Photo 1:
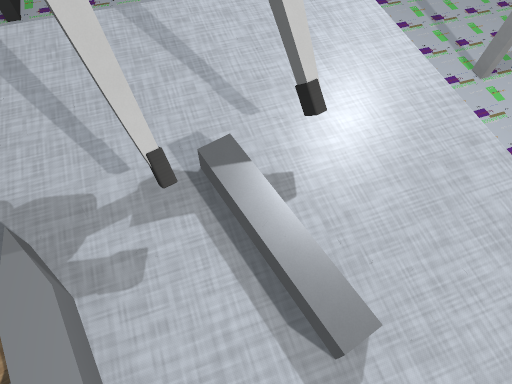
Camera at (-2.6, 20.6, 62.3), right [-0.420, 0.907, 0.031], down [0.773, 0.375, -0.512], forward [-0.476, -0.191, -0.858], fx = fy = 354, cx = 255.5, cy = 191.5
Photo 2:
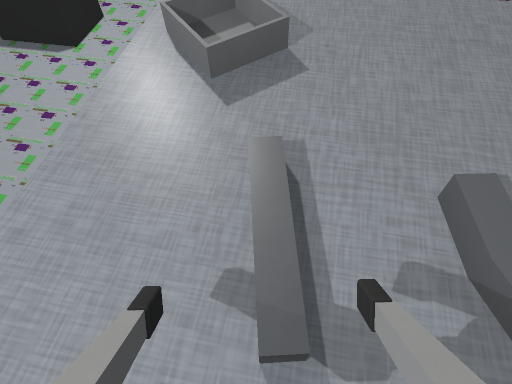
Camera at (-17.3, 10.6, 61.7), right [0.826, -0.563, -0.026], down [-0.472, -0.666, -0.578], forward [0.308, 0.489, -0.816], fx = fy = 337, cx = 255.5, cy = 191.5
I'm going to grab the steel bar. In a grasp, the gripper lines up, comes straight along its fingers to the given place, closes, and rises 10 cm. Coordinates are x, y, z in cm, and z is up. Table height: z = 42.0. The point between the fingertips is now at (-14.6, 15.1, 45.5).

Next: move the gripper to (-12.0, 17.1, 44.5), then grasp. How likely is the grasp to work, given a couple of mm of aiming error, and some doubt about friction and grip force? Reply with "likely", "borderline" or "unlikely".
borderline
